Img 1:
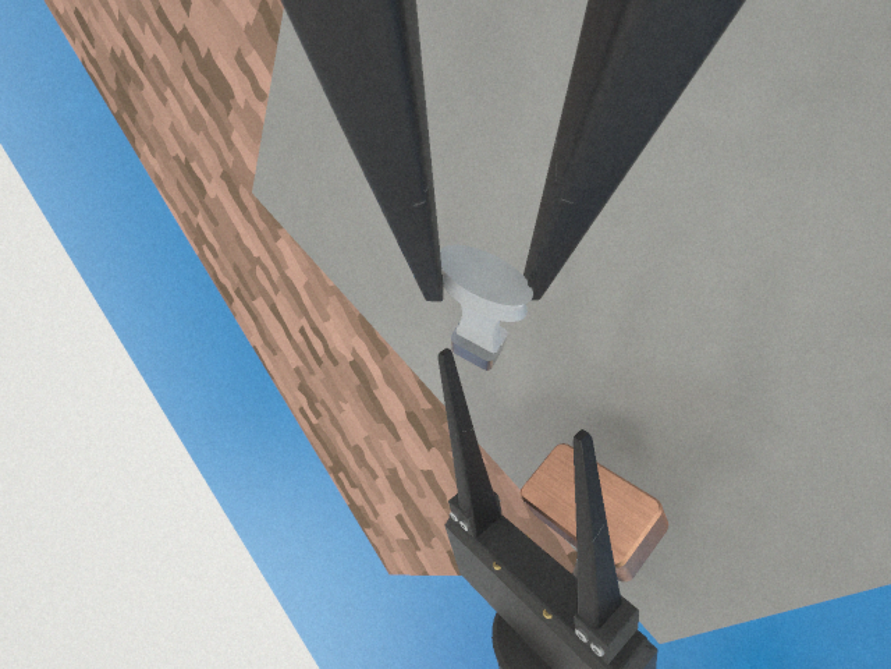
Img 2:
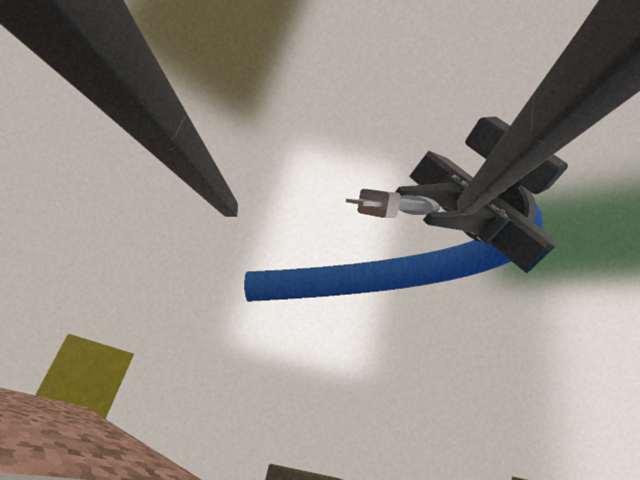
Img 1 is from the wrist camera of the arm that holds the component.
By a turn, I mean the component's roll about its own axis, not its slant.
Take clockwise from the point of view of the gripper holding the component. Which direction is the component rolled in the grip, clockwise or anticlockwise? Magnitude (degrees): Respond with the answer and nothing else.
30 degrees clockwise

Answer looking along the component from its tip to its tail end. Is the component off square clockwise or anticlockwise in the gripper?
anticlockwise

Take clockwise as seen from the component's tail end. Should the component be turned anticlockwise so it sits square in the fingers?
yes

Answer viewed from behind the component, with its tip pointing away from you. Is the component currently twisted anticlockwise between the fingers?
no
